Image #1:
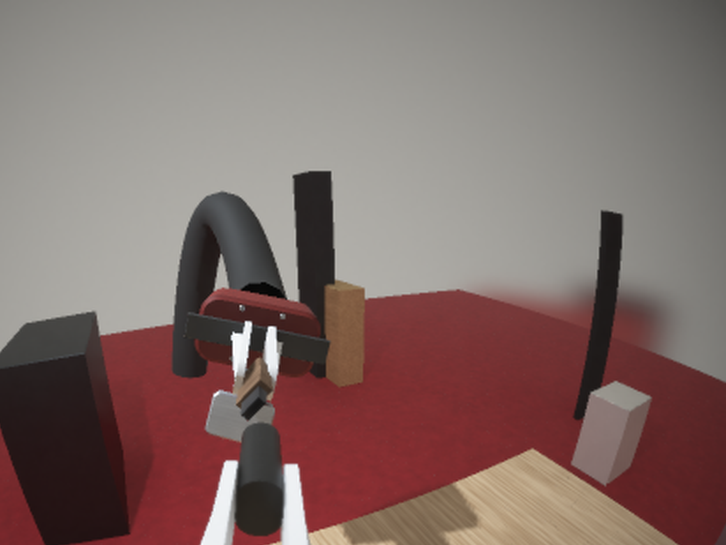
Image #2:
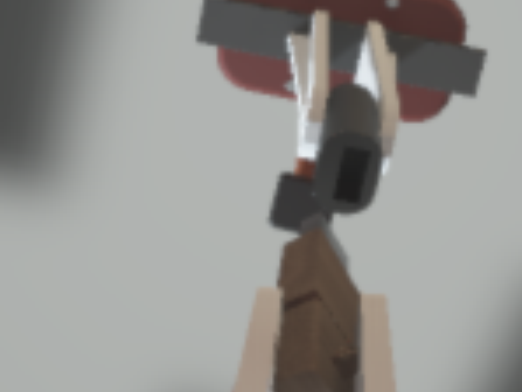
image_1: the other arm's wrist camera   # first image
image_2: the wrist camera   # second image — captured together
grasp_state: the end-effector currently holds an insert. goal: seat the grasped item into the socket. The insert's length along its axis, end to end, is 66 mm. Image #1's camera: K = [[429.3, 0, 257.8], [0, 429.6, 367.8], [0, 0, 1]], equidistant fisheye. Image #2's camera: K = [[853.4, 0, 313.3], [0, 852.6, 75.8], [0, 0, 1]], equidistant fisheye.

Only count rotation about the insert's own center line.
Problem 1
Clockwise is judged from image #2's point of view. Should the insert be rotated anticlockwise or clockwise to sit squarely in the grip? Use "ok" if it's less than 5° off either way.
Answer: clockwise
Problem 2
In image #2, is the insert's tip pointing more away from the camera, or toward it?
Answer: away
